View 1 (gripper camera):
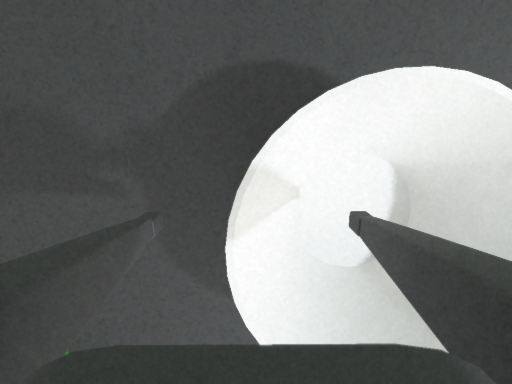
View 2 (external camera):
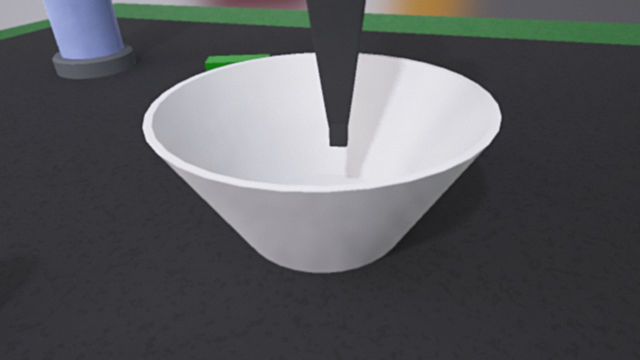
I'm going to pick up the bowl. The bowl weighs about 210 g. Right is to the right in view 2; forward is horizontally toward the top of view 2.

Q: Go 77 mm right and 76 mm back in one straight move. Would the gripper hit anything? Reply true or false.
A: true
